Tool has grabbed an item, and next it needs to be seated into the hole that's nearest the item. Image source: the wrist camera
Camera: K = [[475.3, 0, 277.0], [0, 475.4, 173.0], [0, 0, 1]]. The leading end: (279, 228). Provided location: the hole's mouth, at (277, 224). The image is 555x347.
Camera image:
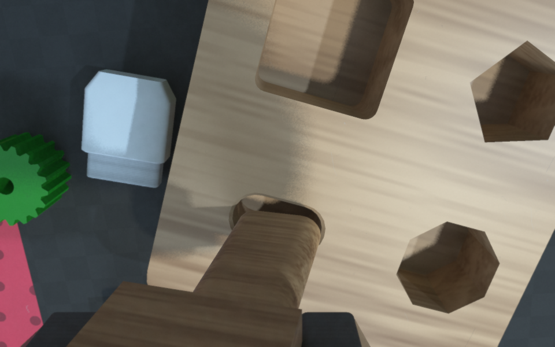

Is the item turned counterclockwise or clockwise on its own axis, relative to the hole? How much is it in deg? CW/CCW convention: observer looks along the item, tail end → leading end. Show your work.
Across its leading end, its midline runs from (243, 224) to (317, 233)
Matched to the hole, that would run from (244, 215) to (315, 241)
So it's rolled about 16° counterclockwise
Answer: Counterclockwise, 16°
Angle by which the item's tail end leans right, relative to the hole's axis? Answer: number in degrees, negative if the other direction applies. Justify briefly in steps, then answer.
Leading end at (279, 228)
30 mm back along its center line: (248, 294)
If it were straight, that would be at (280, 281)
The difference has a component of 32.2 px left
At about 4.32 px/mm, that's 32.2 / 4.32 = 7.5 mm
Its tail end leans asin(7.5 / 30) = 14° that way, so its leading end points right
Answer: -14
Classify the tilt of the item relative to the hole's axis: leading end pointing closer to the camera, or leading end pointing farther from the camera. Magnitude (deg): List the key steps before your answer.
Leading end at (279, 228)
30 mm back along its center line: (248, 294)
If it were straight, that would be at (280, 281)
The difference has a component of 16.4 px farther from the camera
At about 3.84 px/mm, that's 16.4 / 3.84 = 4.3 mm
Its tail end leans asin(4.3 / 30) = 8° that way, so its leading end points closer to the camera
Answer: Closer, 8°
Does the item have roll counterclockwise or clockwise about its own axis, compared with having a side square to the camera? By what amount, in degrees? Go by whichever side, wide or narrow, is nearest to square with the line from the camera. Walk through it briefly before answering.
Across its leading end, its midline runs from (243, 224) to (317, 233)
Square to the camera, that would run from (245, 212) to (313, 245)
So it's rolled about 22° counterclockwise
Answer: Counterclockwise, 22°
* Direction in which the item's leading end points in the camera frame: [0.25, -0.41, 0.88]
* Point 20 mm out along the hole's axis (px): (277, 255)
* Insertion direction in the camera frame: [0.00, -0.29, 0.96]
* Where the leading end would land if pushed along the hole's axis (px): (279, 224)
